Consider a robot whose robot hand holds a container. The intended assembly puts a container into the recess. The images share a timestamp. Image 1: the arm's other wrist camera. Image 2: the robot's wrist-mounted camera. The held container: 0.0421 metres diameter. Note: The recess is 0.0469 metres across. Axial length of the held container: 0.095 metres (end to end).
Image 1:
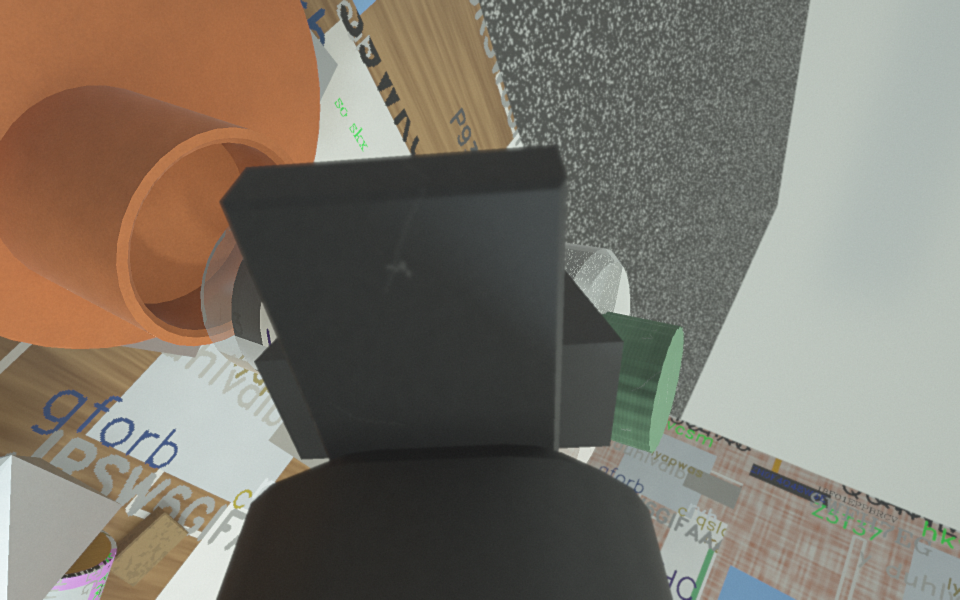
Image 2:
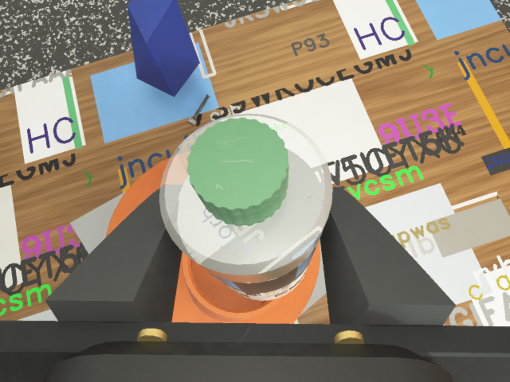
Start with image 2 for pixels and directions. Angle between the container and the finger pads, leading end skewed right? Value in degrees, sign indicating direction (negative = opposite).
5
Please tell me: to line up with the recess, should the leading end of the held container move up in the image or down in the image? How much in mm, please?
down, 0.5 mm
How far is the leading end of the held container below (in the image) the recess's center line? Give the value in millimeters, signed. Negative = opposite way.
-0.5
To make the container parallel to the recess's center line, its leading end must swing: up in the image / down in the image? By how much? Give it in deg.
down, 2°
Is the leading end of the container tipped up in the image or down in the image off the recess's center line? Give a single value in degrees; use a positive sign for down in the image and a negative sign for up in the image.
-2
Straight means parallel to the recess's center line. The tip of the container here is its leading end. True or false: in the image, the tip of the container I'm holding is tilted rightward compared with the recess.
True
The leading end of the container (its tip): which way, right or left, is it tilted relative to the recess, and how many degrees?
Right, 13°
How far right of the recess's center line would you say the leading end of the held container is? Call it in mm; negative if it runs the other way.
9.6
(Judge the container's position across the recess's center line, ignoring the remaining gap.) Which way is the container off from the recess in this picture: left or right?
right
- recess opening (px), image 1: (228, 241)
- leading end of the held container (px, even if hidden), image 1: (276, 286)
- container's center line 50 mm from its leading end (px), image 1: (441, 330)
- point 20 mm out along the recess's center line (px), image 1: (292, 268)
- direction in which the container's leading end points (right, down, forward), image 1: [-0.86, -0.19, 0.48]
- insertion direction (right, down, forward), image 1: [-0.88, -0.34, 0.32]
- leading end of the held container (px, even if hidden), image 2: (263, 253)
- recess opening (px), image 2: (239, 259)
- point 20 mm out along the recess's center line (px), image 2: (244, 249)
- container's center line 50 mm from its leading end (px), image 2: (254, 222)
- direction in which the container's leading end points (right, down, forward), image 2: [0.08, 0.37, 0.93]
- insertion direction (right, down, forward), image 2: [-0.15, 0.39, 0.91]
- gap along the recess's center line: 11.8 mm
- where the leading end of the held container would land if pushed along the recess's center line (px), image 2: (259, 258)
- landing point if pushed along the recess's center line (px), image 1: (241, 271)
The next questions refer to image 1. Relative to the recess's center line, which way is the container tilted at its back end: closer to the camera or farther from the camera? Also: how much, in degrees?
closer, 11°
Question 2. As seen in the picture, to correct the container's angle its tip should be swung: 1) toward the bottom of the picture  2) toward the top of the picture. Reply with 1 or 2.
2
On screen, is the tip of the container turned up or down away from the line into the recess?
down
